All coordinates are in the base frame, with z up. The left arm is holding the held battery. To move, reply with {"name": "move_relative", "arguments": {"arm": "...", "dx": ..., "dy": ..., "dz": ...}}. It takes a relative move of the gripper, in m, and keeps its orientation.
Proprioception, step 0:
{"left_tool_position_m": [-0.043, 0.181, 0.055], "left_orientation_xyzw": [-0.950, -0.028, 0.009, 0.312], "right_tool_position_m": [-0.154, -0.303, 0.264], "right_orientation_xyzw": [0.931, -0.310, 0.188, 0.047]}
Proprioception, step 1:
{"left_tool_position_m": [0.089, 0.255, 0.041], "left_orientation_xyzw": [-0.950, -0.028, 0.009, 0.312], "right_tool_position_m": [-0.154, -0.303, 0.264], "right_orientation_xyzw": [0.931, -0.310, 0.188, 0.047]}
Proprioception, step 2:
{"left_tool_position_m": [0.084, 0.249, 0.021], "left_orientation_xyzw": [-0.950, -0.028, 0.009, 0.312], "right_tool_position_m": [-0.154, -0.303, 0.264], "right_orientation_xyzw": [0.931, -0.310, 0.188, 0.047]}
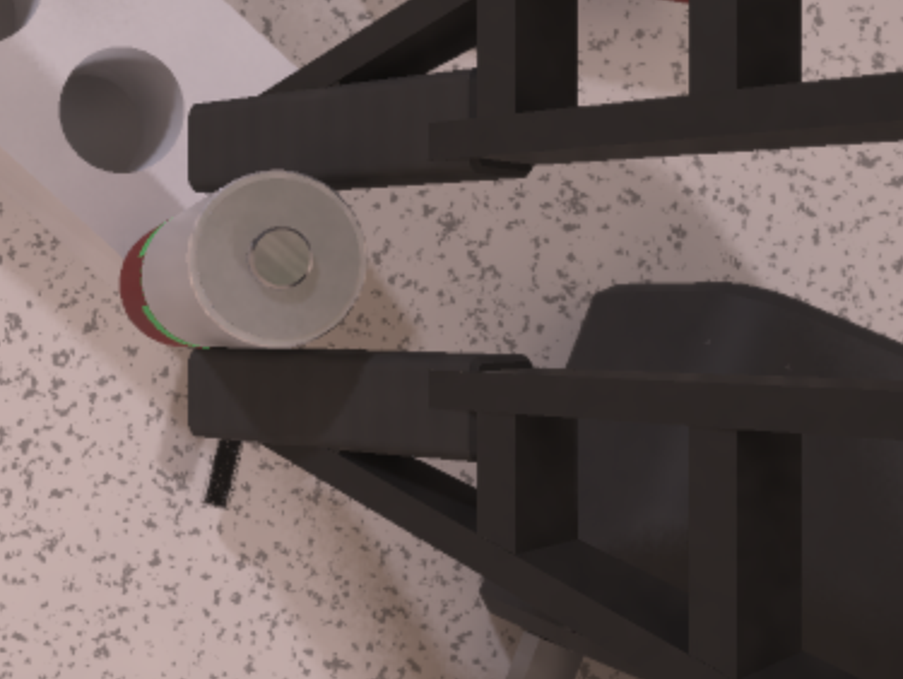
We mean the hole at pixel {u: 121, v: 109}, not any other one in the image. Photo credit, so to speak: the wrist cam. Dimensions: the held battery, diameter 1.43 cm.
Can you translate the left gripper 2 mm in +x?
{"name": "move_relative", "arguments": {"arm": "left", "dx": 0.002, "dy": 0.000, "dz": 0.000}}
